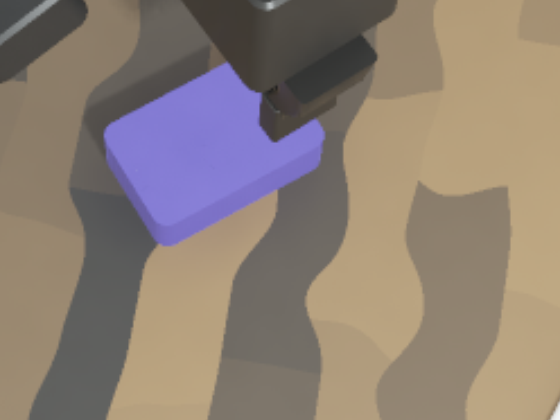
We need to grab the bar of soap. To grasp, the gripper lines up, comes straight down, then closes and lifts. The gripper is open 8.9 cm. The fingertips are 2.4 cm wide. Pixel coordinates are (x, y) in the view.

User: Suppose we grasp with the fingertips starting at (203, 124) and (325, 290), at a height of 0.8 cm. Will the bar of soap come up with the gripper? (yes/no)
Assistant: no
